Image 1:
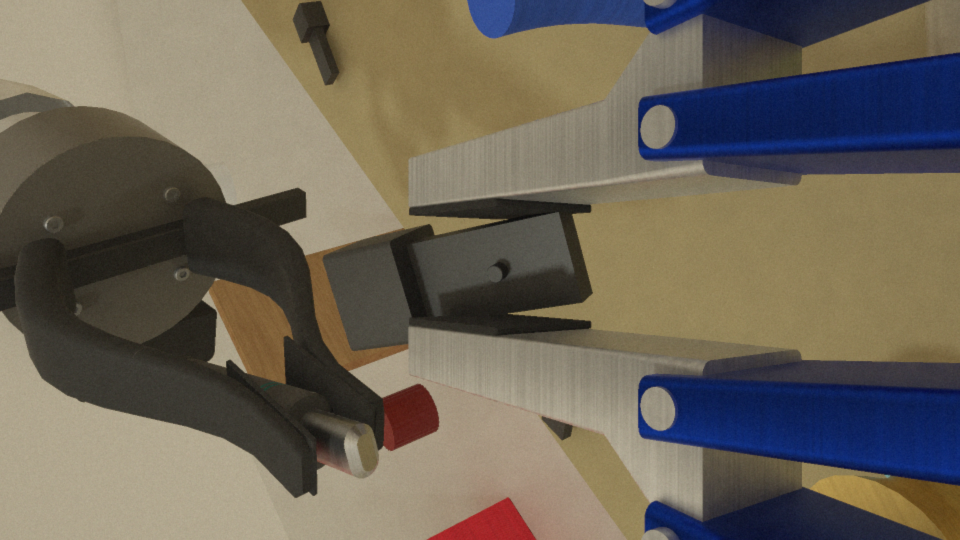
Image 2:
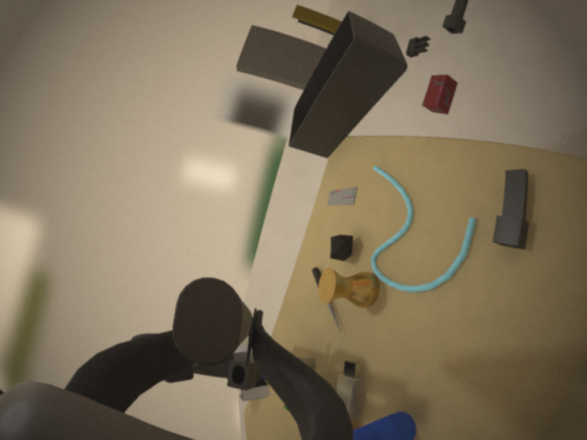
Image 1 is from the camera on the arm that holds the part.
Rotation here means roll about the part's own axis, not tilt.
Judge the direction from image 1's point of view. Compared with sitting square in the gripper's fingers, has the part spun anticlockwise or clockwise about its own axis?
Anticlockwise
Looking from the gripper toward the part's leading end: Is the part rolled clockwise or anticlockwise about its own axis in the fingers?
Anticlockwise
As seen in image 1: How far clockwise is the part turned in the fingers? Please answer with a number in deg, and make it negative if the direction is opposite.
-16
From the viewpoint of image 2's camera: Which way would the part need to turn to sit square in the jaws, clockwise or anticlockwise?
Anticlockwise
